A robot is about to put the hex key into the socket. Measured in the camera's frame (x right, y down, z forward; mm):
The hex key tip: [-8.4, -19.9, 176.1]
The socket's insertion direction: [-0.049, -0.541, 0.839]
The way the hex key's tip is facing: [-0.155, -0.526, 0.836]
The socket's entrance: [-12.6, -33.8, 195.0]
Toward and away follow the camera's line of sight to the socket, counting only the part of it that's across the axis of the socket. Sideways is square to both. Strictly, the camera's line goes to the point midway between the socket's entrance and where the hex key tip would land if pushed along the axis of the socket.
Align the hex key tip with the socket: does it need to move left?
yes
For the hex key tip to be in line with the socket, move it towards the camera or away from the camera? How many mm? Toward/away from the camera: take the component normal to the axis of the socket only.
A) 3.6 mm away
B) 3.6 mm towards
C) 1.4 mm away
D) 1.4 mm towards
D
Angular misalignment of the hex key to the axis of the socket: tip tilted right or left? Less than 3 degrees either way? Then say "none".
left
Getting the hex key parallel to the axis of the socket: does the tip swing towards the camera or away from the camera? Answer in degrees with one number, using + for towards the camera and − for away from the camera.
1
